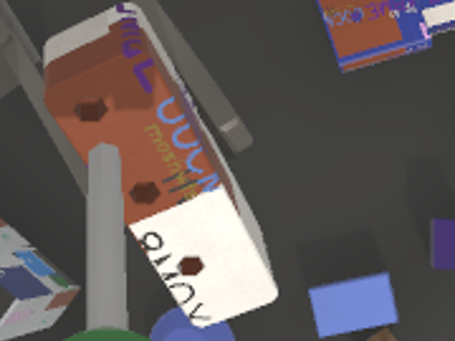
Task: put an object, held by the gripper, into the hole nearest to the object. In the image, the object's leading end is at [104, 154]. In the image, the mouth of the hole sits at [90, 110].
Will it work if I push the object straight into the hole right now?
Not yet. Tilt the object's back end 2.5° to the right and 3.7° nearer to the camera, pivoting on its tip. Twist it 14.9° anticlockwise, as seen from its back end. Shift the object 1.7 mm to the left and 5.0 mm further from the camera. Then push it straight in.
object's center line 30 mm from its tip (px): [106, 298]
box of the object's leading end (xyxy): [89, 141, 120, 166]
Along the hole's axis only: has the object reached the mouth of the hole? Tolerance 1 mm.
no
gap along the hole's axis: 21.2 mm
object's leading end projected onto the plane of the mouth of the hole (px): [98, 85]
